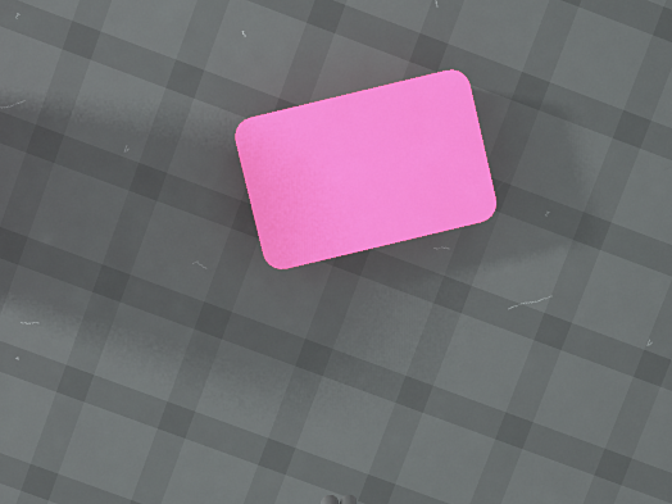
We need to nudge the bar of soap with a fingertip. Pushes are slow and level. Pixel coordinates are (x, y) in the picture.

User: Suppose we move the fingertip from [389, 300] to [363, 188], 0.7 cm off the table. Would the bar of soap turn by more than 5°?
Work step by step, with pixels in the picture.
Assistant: In the picture, it goes mostly up.
The center of mass is at [362, 170].
The push's line passes through the center of mass.
Pushing up, through the center of mass, slides it with almost no turn.
Answer: No.
